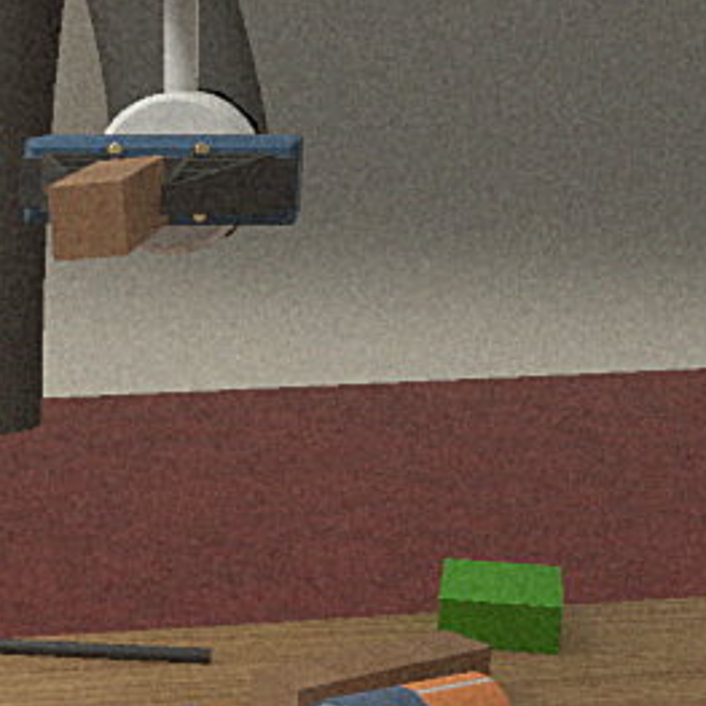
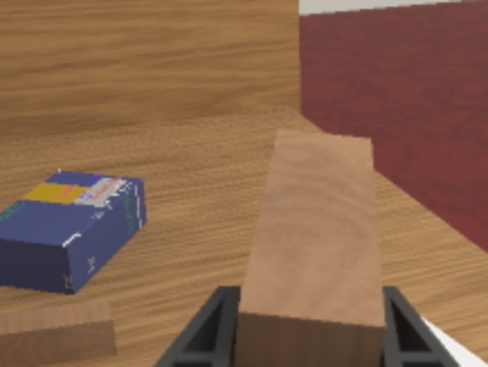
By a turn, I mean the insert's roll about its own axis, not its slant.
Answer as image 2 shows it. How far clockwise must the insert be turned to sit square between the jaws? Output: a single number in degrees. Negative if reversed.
-6

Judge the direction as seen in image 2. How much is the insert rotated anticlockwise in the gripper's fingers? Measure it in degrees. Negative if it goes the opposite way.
-6

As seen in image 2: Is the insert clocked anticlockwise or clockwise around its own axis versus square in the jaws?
clockwise

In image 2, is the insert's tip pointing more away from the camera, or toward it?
away

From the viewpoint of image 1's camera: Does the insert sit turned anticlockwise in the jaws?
yes
